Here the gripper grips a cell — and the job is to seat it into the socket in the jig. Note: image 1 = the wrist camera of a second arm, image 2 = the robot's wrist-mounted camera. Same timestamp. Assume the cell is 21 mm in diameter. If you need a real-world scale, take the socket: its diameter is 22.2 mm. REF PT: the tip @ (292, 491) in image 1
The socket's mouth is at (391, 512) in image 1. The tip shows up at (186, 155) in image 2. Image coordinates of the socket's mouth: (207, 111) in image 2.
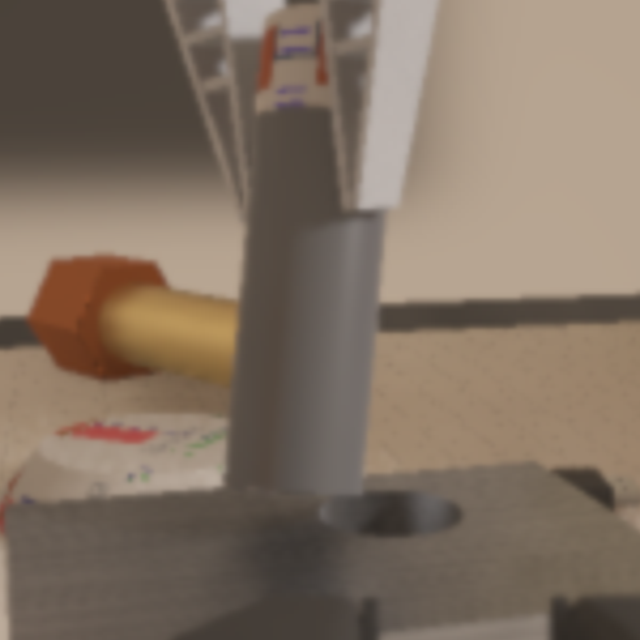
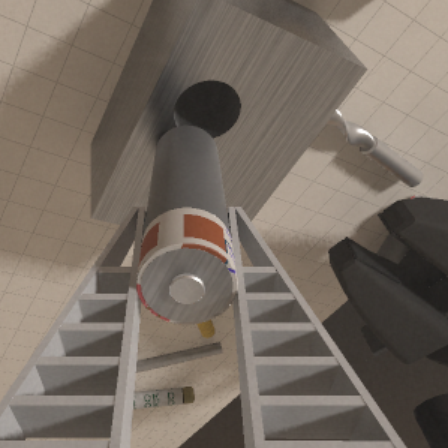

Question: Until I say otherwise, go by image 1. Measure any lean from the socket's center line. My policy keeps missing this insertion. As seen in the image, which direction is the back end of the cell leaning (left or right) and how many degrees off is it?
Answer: Right, 5 degrees

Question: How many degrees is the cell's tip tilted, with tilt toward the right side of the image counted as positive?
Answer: -5°

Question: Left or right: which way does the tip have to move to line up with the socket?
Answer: Right

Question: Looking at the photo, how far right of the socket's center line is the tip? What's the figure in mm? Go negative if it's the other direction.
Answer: -15.0

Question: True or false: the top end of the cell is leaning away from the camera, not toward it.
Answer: True
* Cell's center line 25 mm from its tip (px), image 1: (306, 325)
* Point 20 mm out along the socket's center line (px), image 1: (392, 384)
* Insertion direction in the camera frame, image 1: [0.00, 0.97, 0.26]
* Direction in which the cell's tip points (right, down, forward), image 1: [-0.09, 1.00, -0.02]
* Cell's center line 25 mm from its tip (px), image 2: (186, 188)
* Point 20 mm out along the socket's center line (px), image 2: (219, 147)
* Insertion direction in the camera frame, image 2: [-0.15, -0.67, 0.73]
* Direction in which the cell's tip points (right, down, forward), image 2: [0.01, -0.47, 0.88]
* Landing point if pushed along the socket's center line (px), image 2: (184, 147)
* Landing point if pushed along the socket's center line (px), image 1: (292, 519)

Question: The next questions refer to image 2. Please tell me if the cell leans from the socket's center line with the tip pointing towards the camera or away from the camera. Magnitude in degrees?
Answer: 16° away

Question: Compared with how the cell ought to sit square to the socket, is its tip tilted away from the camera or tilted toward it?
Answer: Away from the camera

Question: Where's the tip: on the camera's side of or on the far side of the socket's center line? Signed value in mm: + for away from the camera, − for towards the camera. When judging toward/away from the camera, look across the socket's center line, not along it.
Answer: 11.2
